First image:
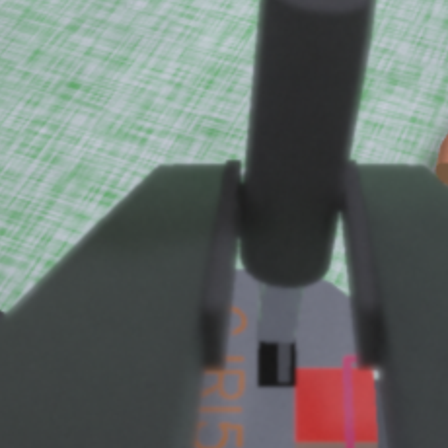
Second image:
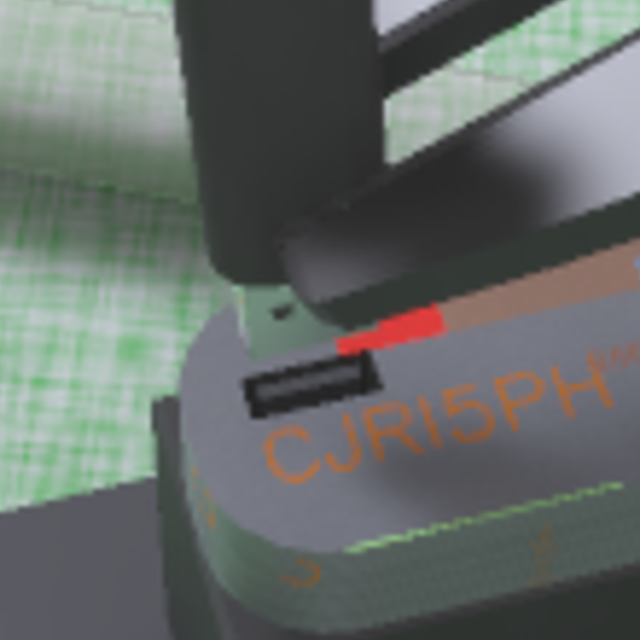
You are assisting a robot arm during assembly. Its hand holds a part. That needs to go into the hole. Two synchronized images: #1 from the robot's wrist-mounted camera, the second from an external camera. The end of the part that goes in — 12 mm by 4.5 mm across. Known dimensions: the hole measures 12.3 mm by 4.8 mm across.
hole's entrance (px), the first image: [277, 345]
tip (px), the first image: [275, 302]
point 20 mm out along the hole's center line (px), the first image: [275, 243]
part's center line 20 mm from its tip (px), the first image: [291, 184]
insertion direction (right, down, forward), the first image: [0.00, 0.68, 0.73]
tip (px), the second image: [310, 328]
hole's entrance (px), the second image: [311, 384]
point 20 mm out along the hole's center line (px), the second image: [309, 252]
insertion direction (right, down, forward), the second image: [0.00, 0.62, 0.79]
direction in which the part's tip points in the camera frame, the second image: [0.06, 0.68, 0.73]
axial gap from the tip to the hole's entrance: 8.8 mm
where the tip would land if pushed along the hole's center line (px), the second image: [310, 385]
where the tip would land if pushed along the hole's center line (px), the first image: [276, 344]
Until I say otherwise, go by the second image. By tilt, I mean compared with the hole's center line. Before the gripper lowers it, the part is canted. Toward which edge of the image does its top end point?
Left
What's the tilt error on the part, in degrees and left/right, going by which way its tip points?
4° right
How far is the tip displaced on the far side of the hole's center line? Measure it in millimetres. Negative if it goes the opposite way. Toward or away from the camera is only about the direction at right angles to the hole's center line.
-0.1
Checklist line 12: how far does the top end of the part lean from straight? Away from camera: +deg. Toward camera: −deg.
5°
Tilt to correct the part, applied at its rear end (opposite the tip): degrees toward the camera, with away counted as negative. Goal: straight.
5°
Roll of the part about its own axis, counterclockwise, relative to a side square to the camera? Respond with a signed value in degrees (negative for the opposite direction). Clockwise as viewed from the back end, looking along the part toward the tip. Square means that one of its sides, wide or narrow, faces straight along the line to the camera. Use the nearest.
10
